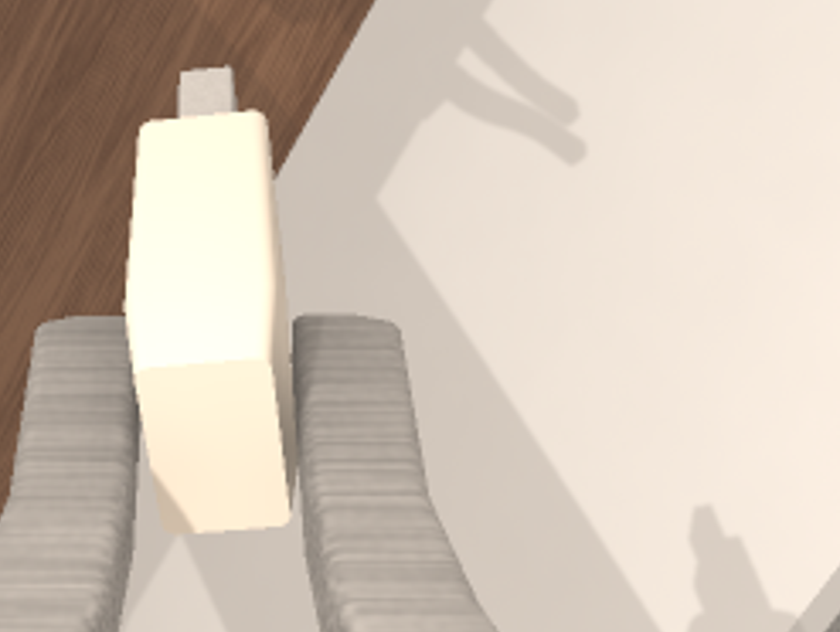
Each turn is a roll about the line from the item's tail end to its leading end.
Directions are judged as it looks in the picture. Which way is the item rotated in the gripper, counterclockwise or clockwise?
Counterclockwise
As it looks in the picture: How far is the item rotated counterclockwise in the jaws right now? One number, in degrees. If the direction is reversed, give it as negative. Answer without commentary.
6
